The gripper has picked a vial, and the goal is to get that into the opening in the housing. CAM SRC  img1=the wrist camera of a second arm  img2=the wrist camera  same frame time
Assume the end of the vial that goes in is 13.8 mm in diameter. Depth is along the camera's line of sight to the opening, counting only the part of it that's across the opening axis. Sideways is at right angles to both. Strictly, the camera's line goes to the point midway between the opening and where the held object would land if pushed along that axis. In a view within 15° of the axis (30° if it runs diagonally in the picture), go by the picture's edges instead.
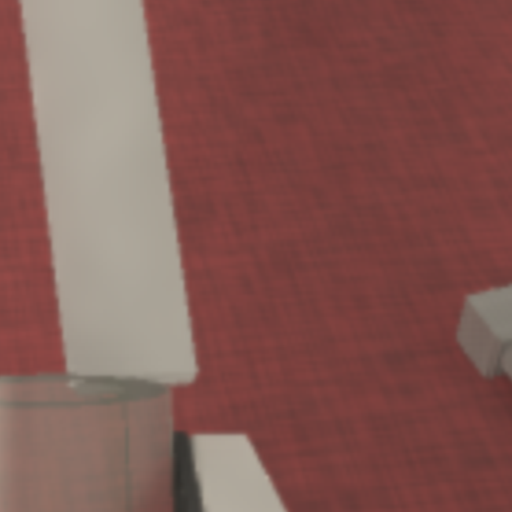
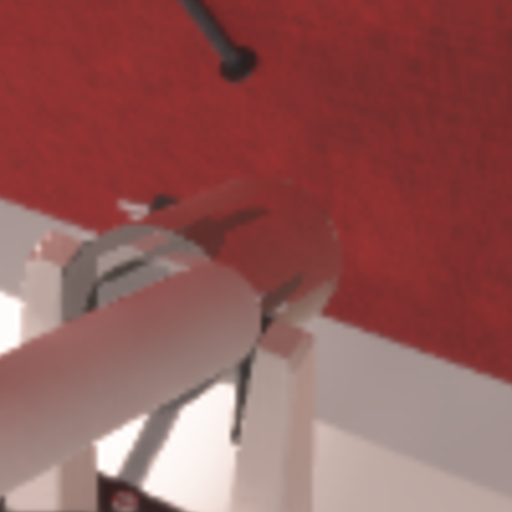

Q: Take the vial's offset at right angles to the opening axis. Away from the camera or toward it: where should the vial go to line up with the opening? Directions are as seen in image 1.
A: Toward it

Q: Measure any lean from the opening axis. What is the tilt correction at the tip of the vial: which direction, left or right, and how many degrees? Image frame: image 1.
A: Left, 6°

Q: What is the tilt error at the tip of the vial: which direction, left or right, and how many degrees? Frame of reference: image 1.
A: Right, 6°

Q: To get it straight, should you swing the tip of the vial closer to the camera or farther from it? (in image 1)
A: closer

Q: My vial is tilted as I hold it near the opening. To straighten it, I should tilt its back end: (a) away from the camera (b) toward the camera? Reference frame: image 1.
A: a

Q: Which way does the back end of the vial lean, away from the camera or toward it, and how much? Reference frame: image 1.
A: Toward the camera, 5 degrees.

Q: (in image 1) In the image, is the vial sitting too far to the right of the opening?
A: Yes

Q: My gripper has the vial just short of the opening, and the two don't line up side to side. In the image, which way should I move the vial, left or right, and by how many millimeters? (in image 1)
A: Left, 9.1 mm

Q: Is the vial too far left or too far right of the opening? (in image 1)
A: right
